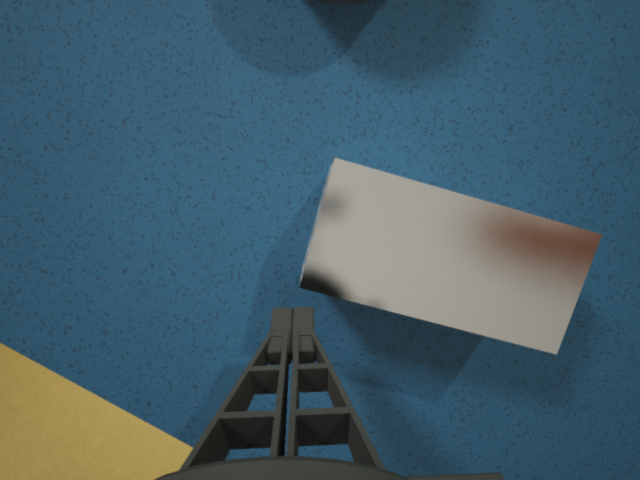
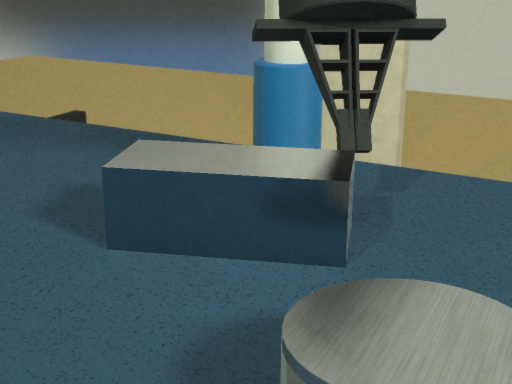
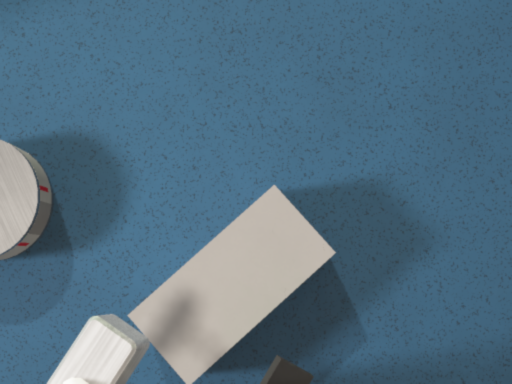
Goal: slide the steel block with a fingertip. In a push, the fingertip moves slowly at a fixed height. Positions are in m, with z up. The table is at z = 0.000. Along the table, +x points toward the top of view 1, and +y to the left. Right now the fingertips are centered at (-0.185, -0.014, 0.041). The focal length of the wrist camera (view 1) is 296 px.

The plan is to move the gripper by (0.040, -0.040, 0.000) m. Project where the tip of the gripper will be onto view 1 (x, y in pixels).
(380, 228)

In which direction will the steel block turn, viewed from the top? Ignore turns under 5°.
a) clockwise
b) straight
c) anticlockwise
a
